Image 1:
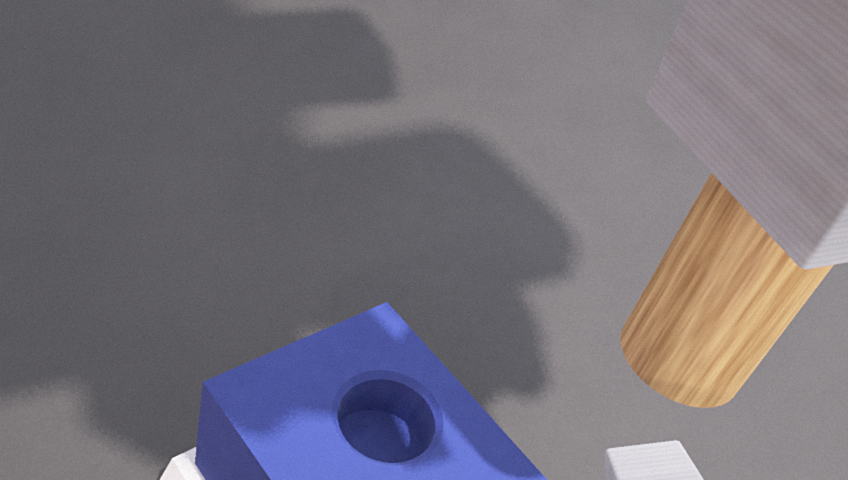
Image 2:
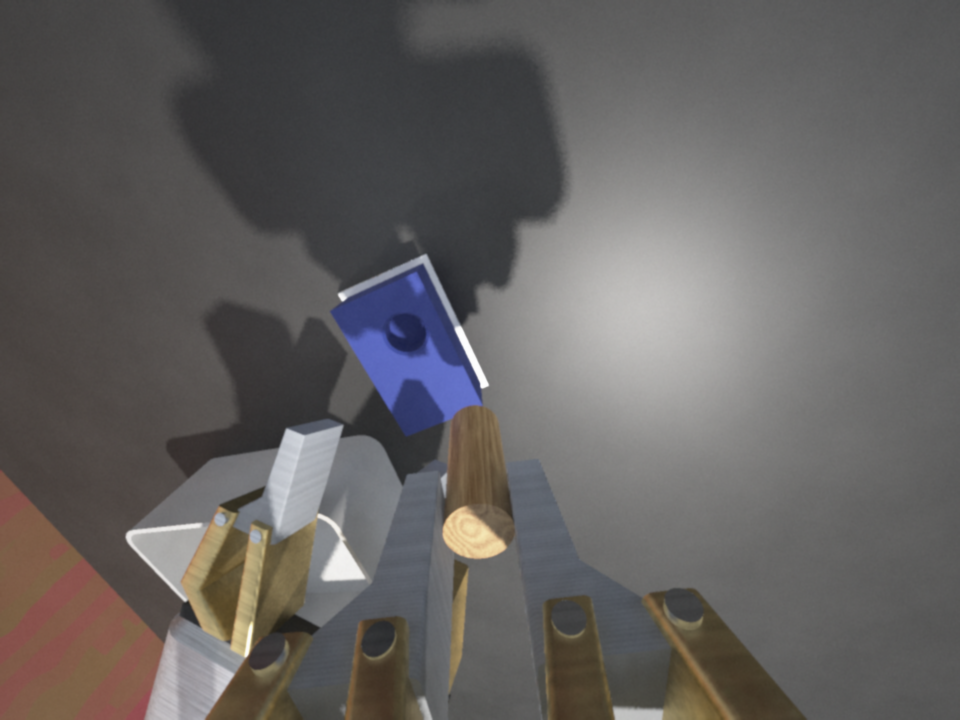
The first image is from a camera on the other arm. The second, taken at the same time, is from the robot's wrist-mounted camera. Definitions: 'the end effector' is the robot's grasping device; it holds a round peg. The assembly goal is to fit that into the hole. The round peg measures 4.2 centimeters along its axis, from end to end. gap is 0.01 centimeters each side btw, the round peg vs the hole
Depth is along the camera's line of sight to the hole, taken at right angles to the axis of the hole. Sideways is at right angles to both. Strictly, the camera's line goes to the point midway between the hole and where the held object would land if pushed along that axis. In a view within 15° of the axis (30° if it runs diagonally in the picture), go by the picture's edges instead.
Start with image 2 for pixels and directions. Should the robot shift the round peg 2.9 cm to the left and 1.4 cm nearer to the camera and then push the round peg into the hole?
Yes. It's already straight, so go ahead.
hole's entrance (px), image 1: [388, 415]
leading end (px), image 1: [679, 356]
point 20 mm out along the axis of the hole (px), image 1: [417, 331]
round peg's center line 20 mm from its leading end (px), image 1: [757, 238]
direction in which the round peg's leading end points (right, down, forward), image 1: [-0.23, 0.73, 0.64]
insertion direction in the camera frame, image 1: [-0.23, 0.73, 0.65]
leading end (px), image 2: [474, 426]
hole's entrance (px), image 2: [405, 334]
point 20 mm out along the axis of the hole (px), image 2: [396, 353]
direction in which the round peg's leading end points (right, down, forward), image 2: [-0.03, -0.38, 0.93]
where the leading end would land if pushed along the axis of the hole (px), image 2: [472, 378]
